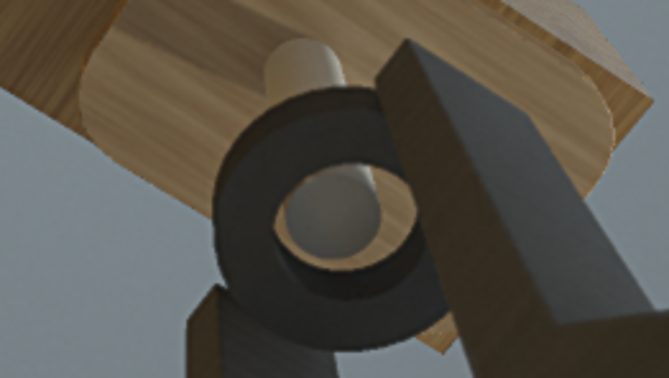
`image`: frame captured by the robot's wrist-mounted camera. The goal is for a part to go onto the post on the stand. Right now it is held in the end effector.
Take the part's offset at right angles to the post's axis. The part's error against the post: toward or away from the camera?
Toward
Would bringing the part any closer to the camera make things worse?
Yes
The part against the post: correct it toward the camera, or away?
away
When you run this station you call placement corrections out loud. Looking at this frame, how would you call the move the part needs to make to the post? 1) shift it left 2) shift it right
1
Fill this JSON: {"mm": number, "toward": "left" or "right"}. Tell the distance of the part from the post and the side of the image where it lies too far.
{"mm": 1.3, "toward": "right"}
